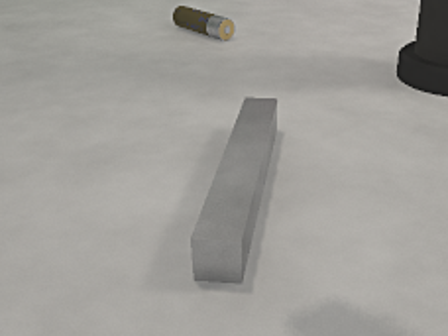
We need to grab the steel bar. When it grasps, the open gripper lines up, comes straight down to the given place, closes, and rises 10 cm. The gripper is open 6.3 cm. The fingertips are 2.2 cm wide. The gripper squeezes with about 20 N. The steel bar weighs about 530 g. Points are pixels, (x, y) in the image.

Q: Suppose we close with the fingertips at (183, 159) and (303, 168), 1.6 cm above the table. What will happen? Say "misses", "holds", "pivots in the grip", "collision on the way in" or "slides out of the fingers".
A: holds
